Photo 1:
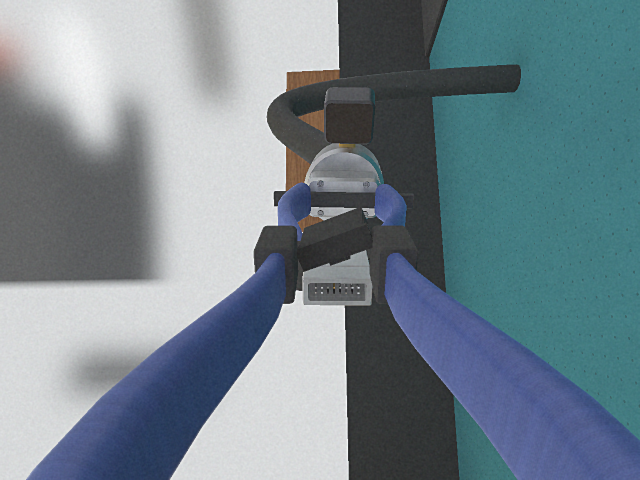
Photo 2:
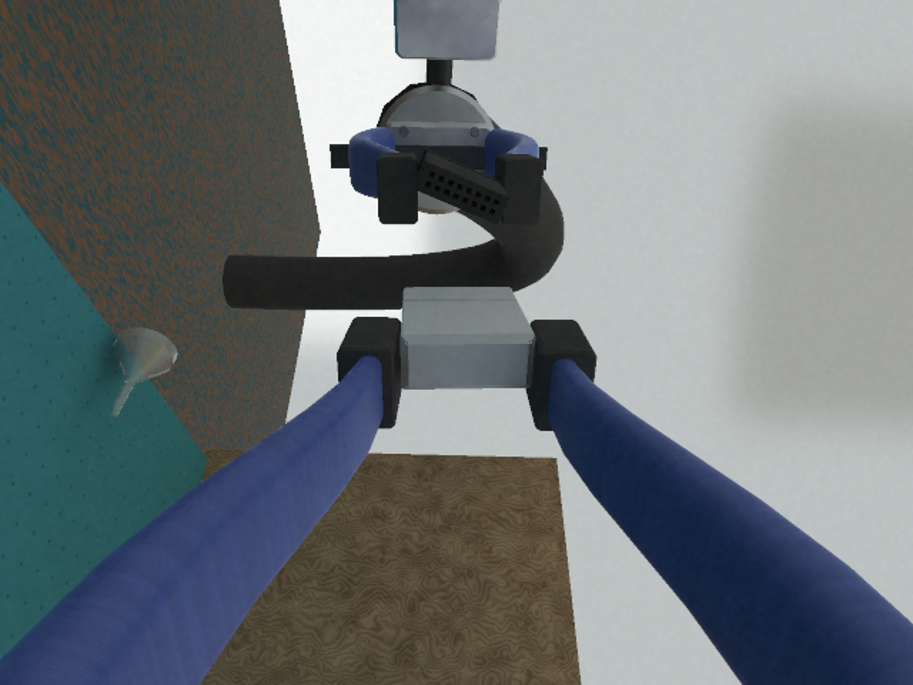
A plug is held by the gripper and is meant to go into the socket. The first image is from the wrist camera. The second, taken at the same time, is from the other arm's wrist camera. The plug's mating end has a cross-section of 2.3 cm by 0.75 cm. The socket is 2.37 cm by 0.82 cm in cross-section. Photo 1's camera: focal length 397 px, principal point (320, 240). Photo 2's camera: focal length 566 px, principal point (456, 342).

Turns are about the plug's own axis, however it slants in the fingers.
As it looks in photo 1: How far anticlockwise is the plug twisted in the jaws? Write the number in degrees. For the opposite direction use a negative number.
22
